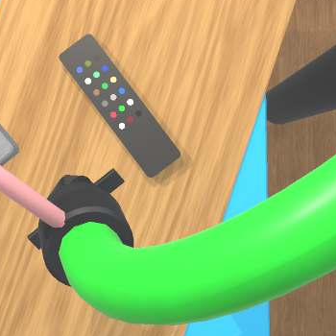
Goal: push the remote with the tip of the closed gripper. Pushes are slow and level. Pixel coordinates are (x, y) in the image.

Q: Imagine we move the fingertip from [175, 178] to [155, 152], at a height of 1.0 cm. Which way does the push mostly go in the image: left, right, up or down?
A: up

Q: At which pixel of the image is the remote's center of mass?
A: [120, 106]

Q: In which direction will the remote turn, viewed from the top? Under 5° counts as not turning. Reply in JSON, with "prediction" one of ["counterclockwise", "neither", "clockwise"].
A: {"prediction": "neither"}
